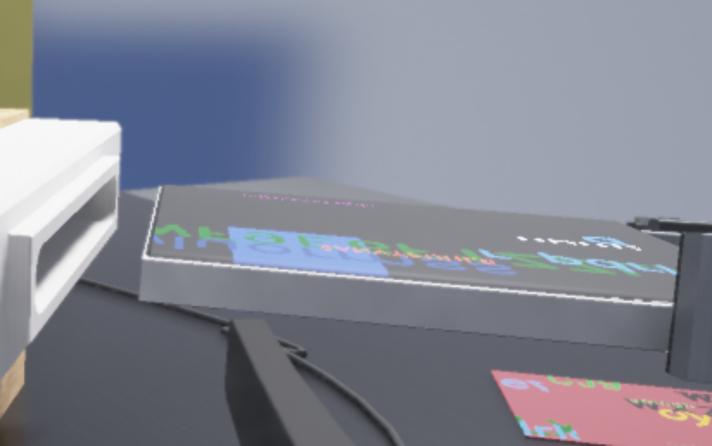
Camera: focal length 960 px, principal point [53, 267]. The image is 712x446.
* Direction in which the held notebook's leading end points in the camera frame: [-0.99, -0.09, 0.12]
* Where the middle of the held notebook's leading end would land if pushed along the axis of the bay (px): [83, 227]
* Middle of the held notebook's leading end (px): [151, 231]
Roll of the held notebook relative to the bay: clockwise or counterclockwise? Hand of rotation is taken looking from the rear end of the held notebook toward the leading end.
Clockwise
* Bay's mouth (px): [84, 231]
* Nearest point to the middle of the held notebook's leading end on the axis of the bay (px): [152, 236]
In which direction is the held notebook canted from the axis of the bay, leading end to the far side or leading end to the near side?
Near side
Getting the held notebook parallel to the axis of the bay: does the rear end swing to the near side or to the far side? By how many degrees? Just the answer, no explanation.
Near side, 4.6 degrees
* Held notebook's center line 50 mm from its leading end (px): [399, 253]
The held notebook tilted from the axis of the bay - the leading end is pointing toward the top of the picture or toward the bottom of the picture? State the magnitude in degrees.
Up, 1.1 degrees
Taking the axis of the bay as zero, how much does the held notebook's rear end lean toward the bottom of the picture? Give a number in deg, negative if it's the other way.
1.1
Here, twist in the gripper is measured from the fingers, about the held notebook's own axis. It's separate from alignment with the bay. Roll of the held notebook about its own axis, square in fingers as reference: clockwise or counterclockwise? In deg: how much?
Counterclockwise, 9.0 degrees
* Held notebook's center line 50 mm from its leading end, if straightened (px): [403, 248]
